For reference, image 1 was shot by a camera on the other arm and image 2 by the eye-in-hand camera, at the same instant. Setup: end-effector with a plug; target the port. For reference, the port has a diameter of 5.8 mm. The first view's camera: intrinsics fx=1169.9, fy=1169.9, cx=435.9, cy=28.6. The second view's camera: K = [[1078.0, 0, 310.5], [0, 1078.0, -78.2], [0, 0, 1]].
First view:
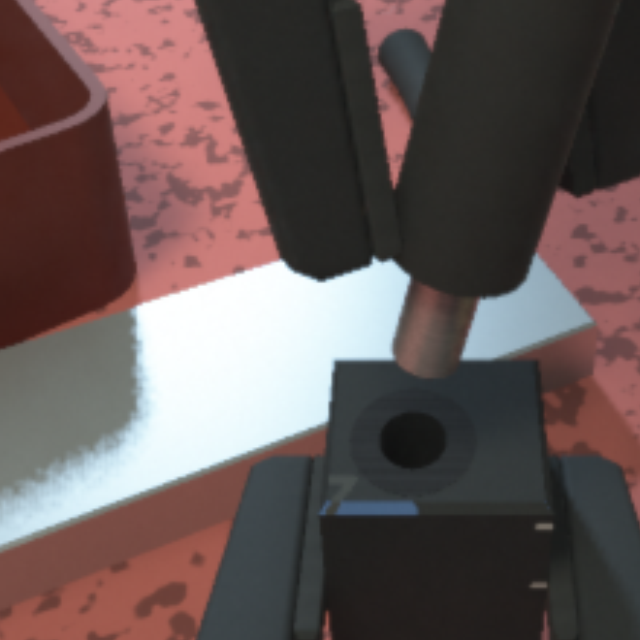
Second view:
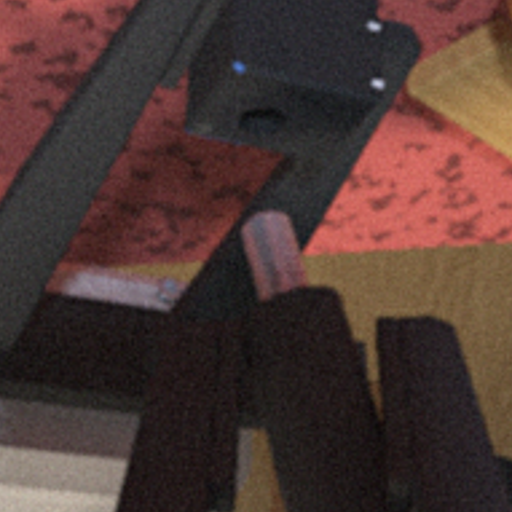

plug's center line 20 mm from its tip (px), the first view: (487, 147)
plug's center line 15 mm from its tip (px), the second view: (300, 348)
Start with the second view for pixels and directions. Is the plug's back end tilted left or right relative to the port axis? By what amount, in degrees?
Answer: 15 degrees right
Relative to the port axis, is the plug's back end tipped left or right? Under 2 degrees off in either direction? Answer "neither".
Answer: right
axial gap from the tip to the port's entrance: 11.6 mm
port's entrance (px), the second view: (262, 121)
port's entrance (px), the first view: (413, 440)
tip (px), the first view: (423, 361)
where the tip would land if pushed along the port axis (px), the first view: (424, 456)
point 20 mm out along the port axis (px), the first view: (410, 269)
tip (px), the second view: (263, 220)
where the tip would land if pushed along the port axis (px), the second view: (264, 129)
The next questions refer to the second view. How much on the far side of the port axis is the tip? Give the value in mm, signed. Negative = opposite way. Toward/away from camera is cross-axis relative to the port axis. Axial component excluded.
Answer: 1.8
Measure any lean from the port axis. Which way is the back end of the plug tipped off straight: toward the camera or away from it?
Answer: The back end is tipped toward the camera.
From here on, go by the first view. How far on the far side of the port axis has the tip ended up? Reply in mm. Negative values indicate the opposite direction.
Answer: -1.6
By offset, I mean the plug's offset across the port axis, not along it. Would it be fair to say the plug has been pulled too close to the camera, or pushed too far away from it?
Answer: pulled
